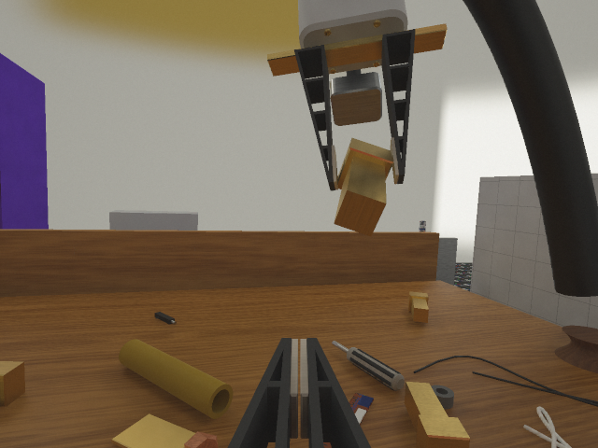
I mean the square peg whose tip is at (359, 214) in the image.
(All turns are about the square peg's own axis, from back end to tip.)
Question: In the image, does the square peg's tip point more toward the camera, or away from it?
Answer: toward
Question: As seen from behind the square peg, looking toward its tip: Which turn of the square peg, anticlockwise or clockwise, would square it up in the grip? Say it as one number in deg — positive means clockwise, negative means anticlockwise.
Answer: 25
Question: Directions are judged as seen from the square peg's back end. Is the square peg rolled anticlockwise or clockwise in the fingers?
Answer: anticlockwise
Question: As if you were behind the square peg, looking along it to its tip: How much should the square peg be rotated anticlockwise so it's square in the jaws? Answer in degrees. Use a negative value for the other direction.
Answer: -25
